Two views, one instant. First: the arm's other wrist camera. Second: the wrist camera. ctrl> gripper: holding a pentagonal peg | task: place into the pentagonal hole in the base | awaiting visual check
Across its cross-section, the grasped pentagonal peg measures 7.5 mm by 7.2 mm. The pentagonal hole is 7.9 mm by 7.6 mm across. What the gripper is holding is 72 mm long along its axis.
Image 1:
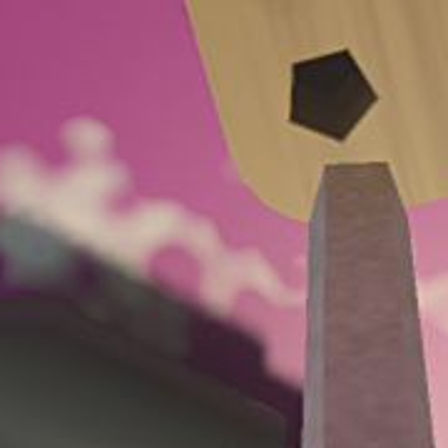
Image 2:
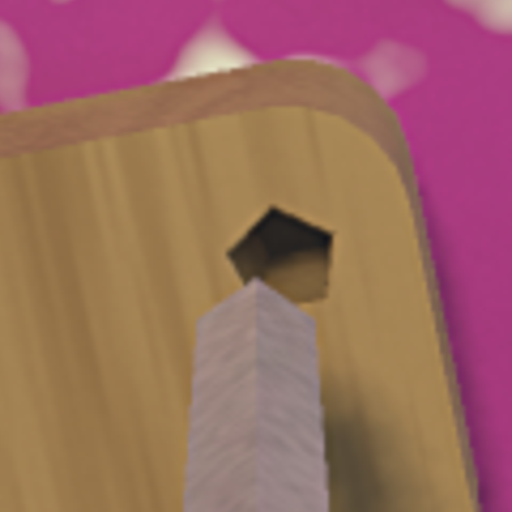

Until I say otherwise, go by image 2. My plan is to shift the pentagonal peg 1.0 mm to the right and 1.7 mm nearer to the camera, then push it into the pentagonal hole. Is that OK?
Not yet. That move goes the wrong way. Tilt the pentagonal peg's tail end 3° to the left, pivoting on its leading end. Roll it 12° anticlockwise, as seen from its tail end. Shift the pentagonal peg 1.0 mm to the right and 1.7 mm further from the camera. Then slide it straight in.
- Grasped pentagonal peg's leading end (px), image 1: (357, 204)
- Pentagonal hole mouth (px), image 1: (330, 95)
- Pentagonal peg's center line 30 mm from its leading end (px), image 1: (365, 371)
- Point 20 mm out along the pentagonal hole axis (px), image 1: (343, 162)
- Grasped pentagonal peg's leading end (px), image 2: (255, 338)
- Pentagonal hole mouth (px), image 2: (283, 262)
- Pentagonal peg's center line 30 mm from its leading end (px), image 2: (255, 491)
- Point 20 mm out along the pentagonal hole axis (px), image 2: (270, 343)
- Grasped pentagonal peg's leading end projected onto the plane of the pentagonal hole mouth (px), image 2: (273, 237)
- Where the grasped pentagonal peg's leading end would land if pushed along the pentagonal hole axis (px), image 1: (339, 115)
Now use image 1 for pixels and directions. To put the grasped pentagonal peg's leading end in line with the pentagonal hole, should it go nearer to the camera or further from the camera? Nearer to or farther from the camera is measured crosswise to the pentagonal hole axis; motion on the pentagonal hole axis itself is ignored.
Nearer
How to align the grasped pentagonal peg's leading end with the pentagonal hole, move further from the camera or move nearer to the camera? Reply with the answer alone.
Nearer
